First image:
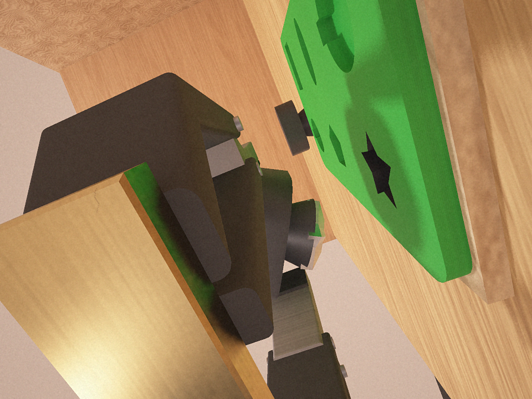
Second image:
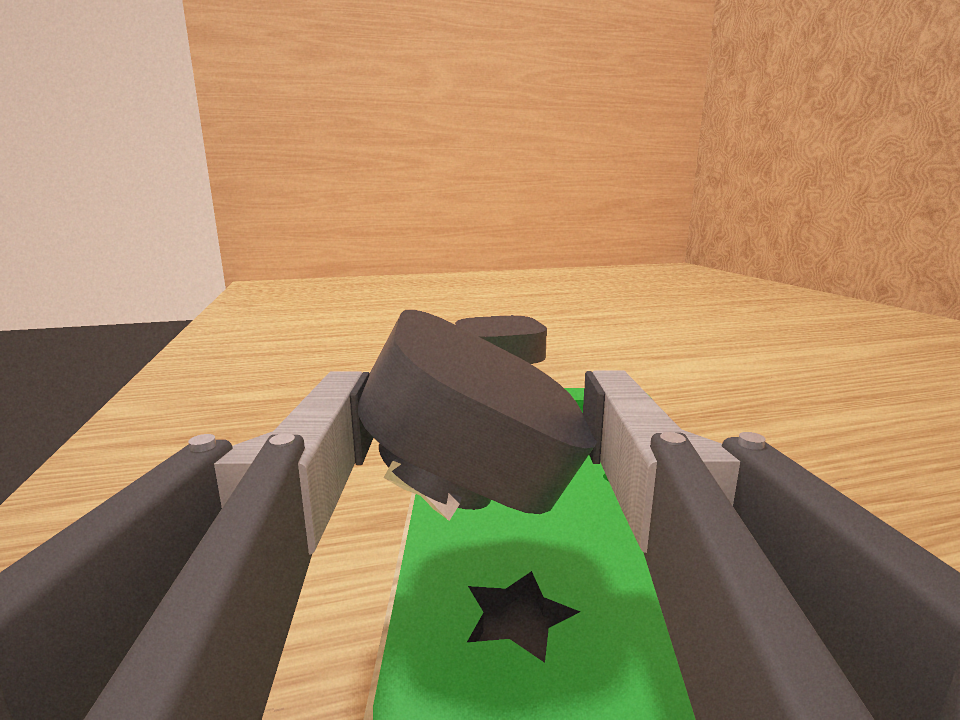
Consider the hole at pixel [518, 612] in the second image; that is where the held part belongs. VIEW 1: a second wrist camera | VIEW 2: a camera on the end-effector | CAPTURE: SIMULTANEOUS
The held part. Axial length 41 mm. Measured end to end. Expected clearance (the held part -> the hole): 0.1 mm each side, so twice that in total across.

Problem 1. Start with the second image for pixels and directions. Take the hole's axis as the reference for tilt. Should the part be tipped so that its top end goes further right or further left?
left

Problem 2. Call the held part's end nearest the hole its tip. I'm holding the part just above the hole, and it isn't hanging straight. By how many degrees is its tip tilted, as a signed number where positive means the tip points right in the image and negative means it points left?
-29°

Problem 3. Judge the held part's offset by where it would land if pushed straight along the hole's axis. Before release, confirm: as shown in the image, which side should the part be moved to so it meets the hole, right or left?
Right

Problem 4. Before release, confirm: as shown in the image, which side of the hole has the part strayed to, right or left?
Left

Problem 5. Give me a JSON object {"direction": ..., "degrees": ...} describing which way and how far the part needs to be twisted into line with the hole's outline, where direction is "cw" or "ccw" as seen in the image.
{"direction": "cw", "degrees": 4}

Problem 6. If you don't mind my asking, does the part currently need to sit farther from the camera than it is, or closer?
closer
